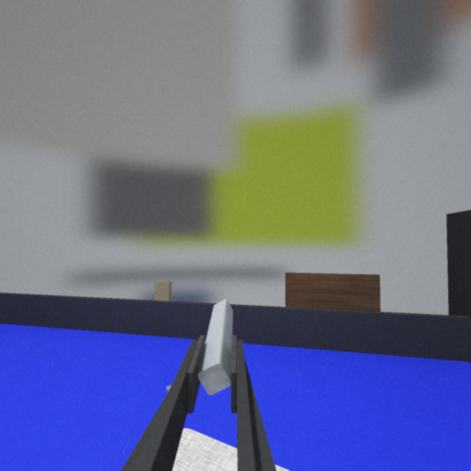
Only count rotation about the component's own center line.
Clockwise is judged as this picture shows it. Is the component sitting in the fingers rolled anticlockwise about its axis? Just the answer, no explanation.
Yes
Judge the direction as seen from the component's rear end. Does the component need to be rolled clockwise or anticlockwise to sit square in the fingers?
Clockwise
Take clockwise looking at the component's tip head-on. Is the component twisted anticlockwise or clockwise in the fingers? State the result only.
Clockwise
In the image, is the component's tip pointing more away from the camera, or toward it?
Away
